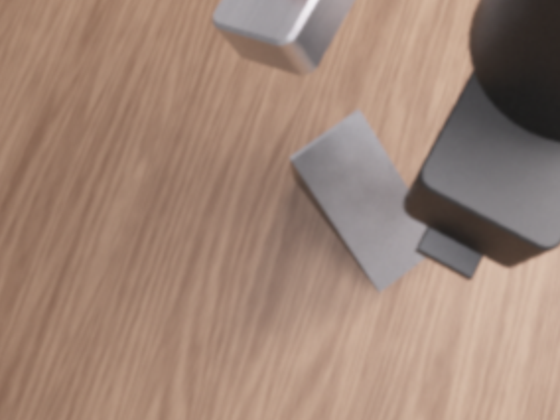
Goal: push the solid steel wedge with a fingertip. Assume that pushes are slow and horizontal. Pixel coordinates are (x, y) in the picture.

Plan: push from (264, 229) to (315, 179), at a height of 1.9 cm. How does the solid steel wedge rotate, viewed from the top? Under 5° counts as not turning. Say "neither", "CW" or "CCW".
CW
